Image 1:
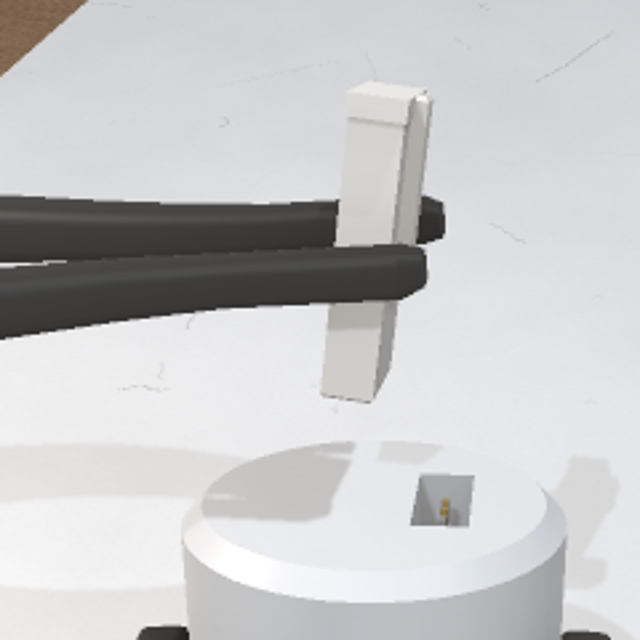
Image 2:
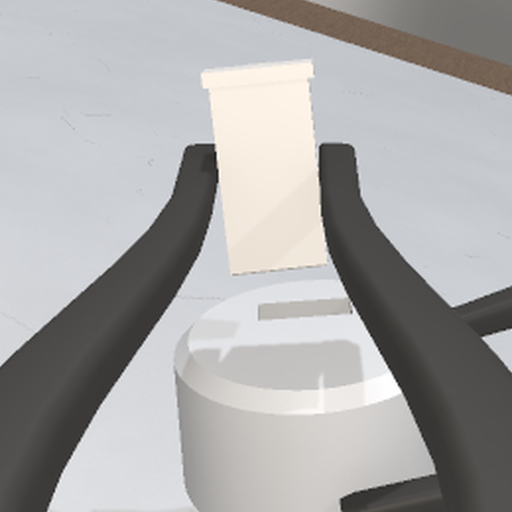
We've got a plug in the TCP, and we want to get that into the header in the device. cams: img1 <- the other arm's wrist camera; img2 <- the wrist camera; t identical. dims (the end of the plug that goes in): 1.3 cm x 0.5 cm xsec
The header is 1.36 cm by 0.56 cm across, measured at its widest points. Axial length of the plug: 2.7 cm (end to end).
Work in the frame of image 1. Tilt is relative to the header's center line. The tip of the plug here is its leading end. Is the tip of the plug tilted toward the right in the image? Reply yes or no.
no

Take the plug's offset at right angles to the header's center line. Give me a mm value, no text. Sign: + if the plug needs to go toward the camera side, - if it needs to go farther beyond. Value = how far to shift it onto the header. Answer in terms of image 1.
4

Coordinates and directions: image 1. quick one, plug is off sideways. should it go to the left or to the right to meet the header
to the right

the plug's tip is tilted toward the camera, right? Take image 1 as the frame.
yes
